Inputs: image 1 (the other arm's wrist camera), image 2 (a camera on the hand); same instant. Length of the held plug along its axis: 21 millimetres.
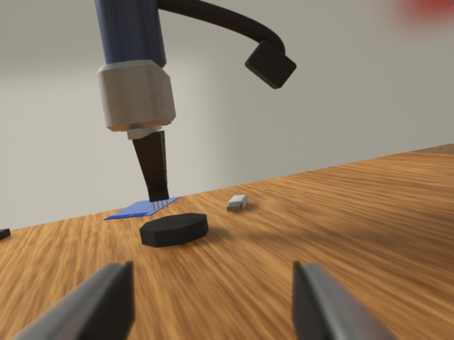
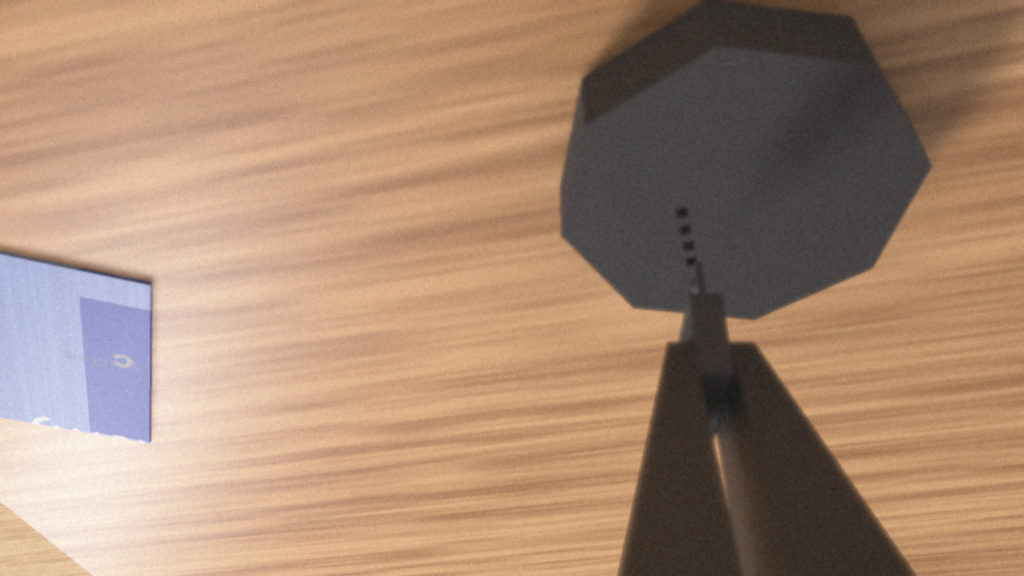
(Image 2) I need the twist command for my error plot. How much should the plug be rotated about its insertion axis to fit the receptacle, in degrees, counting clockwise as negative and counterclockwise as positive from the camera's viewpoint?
16°
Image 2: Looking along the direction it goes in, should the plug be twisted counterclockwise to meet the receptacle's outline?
Yes.
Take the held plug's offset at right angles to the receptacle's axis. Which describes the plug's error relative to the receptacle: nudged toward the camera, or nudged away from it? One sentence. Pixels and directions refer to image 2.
It's nudged away from the camera.
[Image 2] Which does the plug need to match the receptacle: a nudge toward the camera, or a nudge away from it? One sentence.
It needs a nudge toward the camera.
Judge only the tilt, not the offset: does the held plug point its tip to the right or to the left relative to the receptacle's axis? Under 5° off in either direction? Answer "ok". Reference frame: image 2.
ok
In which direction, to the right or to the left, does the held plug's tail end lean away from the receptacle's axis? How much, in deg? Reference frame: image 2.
2° left
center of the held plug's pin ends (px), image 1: [161, 209]
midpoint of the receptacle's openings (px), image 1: [165, 221]
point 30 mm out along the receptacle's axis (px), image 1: [158, 184]
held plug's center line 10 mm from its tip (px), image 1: [159, 197]
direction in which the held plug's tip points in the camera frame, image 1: [0.16, 0.98, 0.10]
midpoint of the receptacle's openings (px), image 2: [687, 238]
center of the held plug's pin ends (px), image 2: [692, 289]
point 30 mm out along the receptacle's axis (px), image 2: [713, 397]
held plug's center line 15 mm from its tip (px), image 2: [702, 371]
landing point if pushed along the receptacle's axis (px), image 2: [685, 244]
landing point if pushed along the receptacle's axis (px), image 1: [163, 221]
